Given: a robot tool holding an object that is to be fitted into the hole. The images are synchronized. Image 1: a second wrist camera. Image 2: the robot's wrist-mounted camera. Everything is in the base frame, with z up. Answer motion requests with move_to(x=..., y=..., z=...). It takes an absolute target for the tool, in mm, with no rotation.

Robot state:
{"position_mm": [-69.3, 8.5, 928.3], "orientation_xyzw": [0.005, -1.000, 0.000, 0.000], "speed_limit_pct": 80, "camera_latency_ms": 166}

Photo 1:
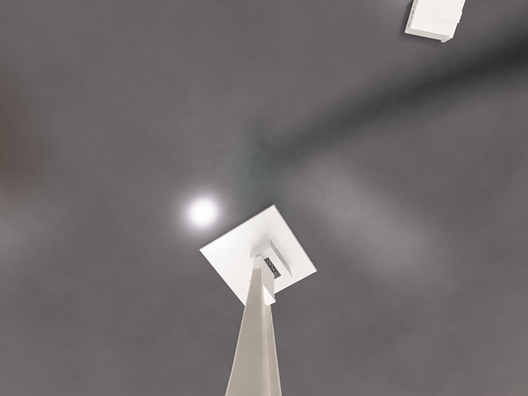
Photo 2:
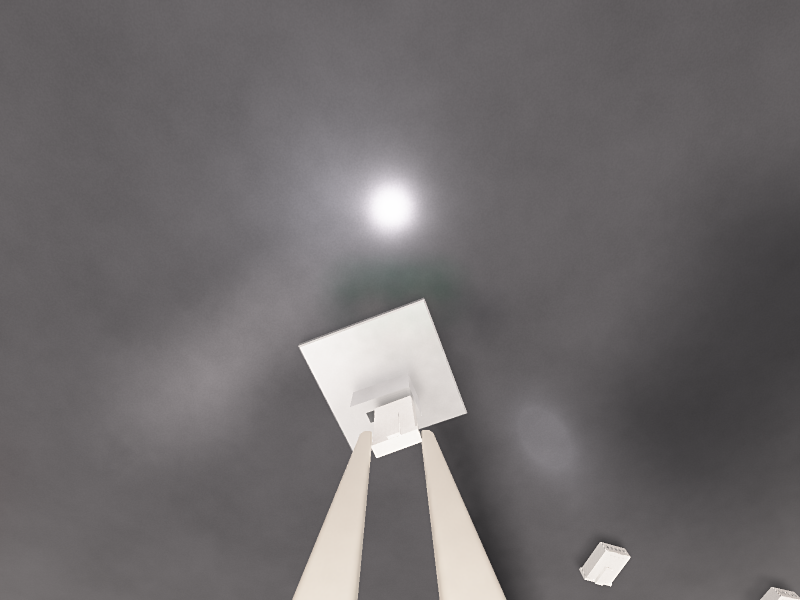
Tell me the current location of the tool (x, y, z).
[-69.3, 8.5, 928.3]
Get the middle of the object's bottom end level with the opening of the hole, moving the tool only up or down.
move_to(x=-69.3, y=8.5, z=925.9)
